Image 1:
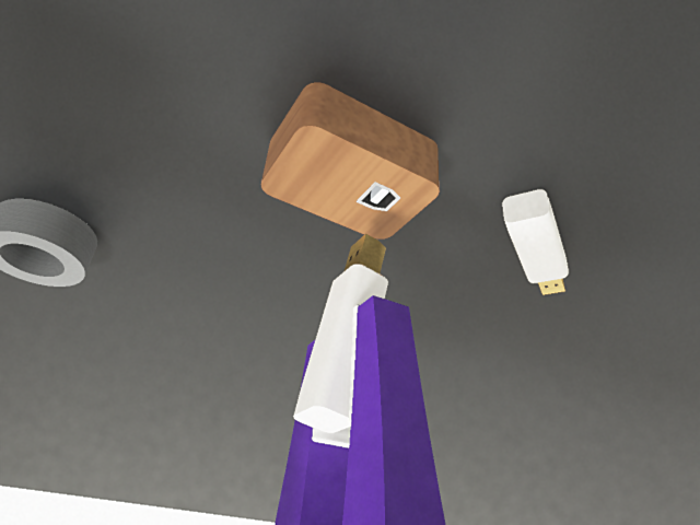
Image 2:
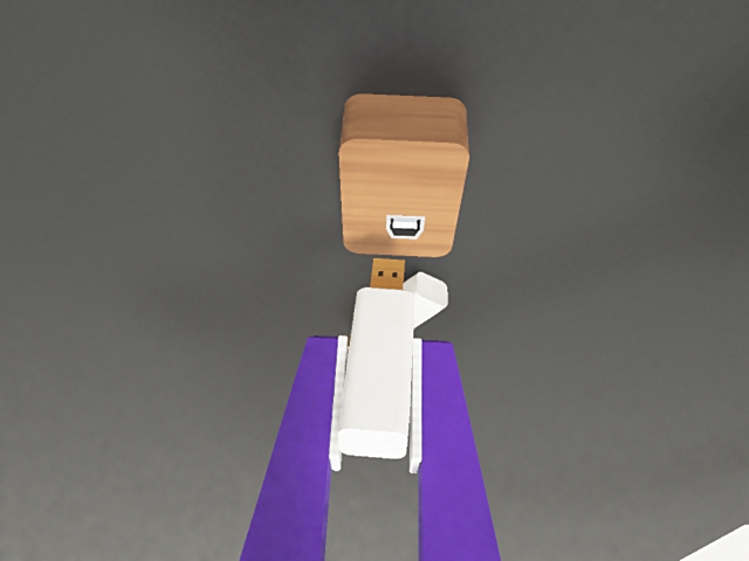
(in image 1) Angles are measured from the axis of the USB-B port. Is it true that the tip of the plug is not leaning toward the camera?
Yes

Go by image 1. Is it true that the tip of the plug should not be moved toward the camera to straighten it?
No

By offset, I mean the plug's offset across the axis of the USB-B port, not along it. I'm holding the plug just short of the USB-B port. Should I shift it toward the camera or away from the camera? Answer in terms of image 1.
I should shift it toward the camera.

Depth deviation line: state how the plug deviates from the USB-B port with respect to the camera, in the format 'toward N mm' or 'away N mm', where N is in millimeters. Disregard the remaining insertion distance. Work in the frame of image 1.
away 3.5 mm

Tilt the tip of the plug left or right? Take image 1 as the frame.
Left

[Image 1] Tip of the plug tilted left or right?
Right

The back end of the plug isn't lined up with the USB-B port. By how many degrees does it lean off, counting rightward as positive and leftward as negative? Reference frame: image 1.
-9°

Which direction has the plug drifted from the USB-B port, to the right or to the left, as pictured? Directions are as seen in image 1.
It has drifted to the left.

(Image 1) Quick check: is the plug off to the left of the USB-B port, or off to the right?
It's off to the left.

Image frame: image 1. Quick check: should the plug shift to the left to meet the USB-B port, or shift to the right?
It should shift to the right.
